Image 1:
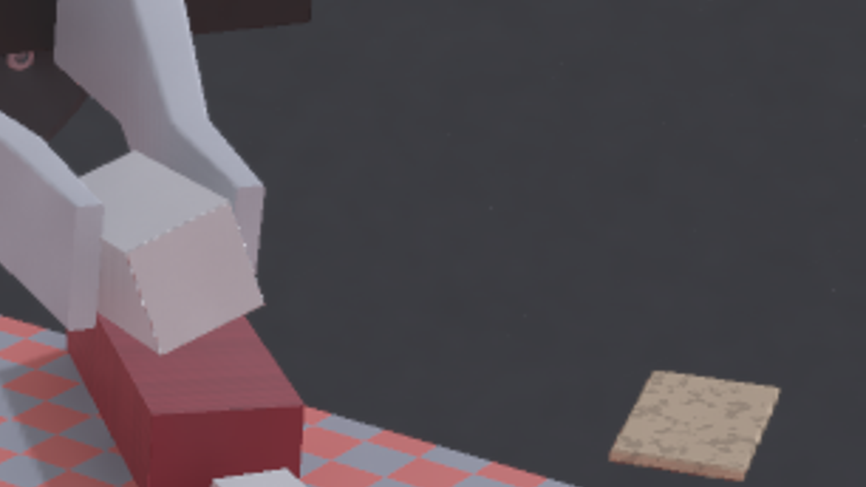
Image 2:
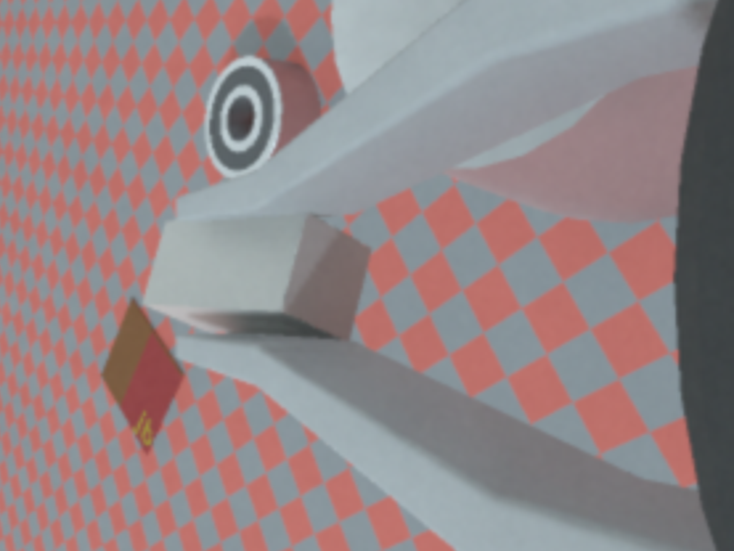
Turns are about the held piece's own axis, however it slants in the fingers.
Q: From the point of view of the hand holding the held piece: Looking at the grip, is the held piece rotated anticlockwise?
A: no

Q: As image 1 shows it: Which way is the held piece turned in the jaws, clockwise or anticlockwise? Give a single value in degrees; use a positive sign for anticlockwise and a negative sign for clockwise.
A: +19.6
